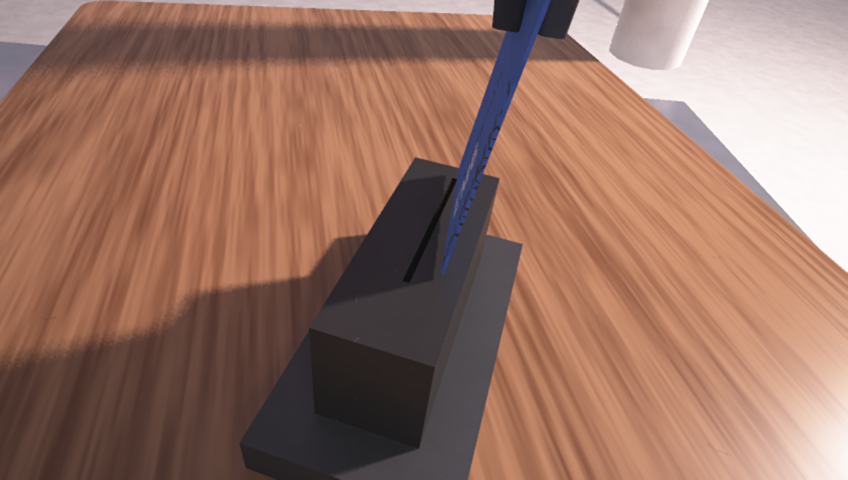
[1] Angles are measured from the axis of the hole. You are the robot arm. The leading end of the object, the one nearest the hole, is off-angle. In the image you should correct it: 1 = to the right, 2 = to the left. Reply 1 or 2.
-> 1
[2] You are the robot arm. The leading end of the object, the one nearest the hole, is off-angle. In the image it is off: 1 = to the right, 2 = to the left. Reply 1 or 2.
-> 2
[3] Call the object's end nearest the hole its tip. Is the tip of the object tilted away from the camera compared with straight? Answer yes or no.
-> yes
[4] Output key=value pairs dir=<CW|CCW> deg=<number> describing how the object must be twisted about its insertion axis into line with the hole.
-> dir=CW deg=8
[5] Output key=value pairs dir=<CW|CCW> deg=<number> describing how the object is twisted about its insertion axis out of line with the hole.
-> dir=CCW deg=8
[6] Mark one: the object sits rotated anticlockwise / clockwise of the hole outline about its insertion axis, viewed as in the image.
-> anticlockwise
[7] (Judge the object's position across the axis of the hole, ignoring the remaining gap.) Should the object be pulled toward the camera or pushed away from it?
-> pulled
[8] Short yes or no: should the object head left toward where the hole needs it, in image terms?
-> Yes
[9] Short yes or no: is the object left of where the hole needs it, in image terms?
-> No
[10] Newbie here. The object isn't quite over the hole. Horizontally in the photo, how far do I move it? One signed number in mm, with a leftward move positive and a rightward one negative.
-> +5 mm
